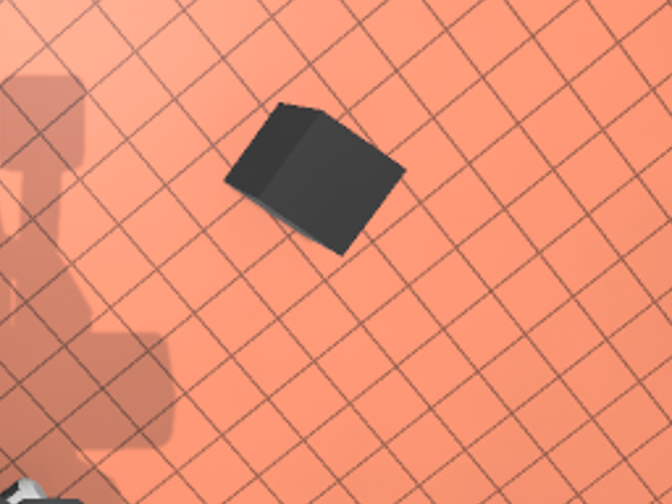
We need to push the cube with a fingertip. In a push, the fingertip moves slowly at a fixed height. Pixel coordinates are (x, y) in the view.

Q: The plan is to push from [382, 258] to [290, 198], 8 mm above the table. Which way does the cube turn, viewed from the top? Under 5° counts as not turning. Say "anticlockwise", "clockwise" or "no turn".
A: clockwise
